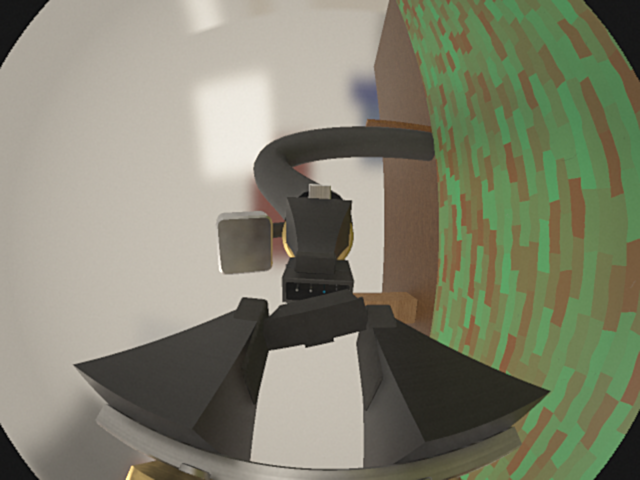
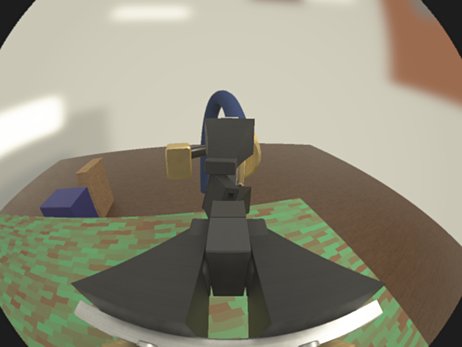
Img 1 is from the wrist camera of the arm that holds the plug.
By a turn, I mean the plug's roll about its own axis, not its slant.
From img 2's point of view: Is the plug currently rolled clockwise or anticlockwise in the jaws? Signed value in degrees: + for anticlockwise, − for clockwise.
-17
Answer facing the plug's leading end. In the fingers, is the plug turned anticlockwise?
no
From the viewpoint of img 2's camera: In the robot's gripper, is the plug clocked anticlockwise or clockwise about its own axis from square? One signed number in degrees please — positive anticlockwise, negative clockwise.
-17
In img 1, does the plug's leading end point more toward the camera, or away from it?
away
